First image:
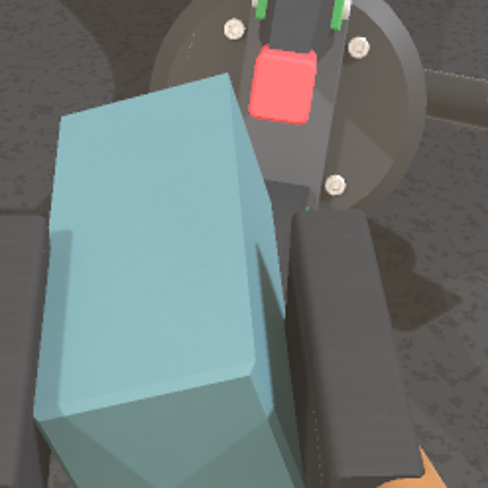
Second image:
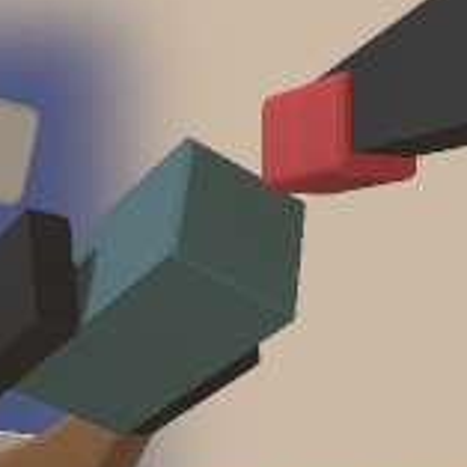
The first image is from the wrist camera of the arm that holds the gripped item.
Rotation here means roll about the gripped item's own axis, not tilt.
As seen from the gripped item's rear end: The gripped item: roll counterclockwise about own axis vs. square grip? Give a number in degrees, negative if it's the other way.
16
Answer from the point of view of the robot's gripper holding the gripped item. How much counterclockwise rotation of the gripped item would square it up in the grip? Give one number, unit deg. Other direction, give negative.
-16
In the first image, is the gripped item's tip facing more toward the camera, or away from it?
away
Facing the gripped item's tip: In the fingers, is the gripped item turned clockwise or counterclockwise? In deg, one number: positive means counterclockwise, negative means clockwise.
-16
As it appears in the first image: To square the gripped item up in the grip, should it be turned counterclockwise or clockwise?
clockwise
